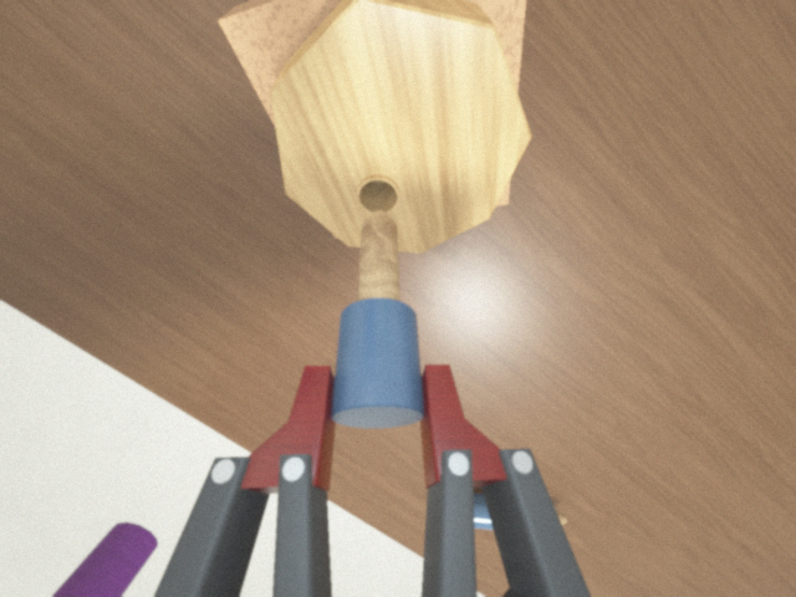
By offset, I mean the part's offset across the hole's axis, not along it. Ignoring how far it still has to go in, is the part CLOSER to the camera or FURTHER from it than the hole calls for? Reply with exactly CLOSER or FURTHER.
FURTHER

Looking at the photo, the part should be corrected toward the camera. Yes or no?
Yes
